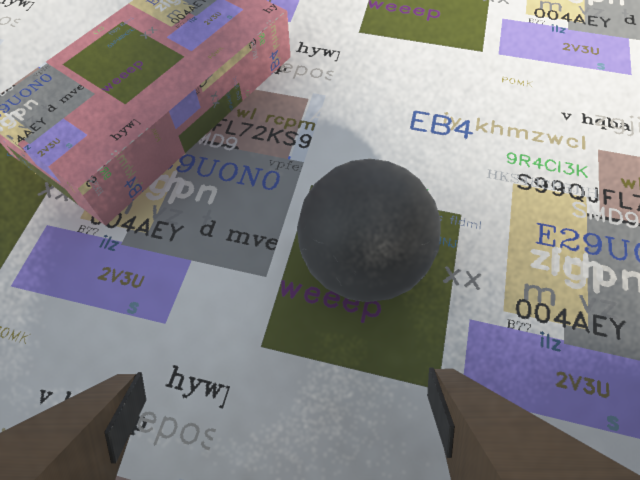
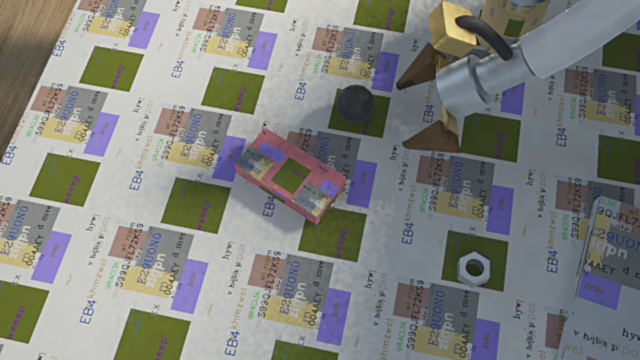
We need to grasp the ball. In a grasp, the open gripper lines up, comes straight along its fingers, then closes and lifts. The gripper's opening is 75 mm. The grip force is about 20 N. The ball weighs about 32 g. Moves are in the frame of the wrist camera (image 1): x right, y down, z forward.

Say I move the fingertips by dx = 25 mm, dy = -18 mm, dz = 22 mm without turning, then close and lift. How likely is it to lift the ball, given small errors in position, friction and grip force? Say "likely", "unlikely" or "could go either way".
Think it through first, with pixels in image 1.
Open fingertips: (251, 305) and (494, 301)
Their height above the table: 22 mm
Way in: clear.
The fingers overlap it by 1 mm from their tips.
They only catch its edge, so the first finger pushes it aside.
Answer: unlikely

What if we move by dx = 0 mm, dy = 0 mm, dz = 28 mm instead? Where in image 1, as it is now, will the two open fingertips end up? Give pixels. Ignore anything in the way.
(175, 360) and (408, 356)

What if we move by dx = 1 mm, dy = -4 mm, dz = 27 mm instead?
(177, 348) and (413, 345)
